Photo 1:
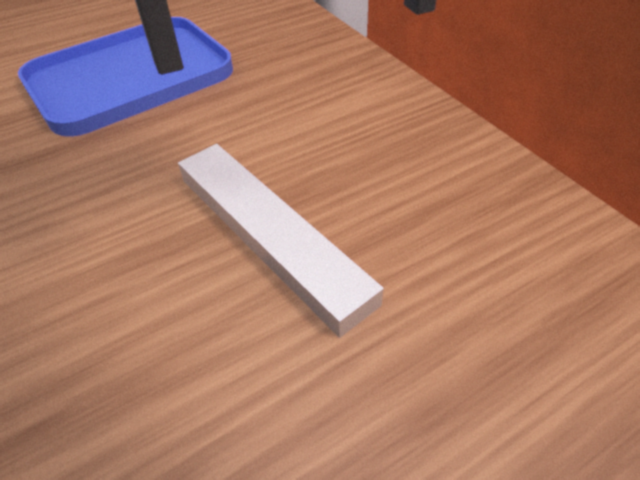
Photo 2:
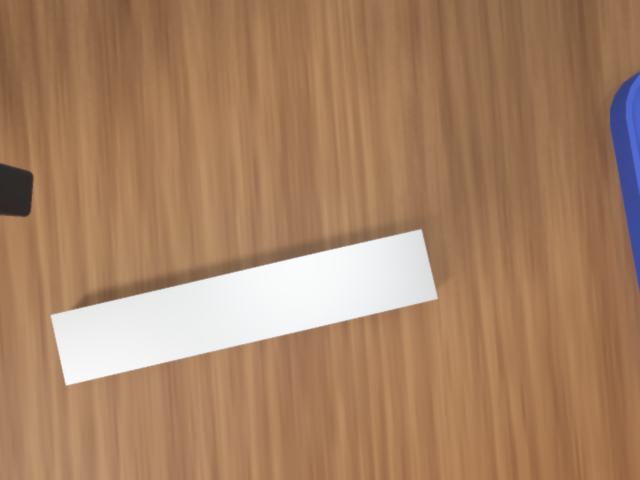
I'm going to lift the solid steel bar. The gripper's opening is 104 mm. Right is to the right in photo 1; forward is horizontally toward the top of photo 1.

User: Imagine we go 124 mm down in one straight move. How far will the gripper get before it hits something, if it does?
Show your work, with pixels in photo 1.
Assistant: Path of the gripper's tip: (302, 34) to (313, 231)
Height above the table: 156 mm to 32 mm
Nothing is in the way.
Answer: All the way
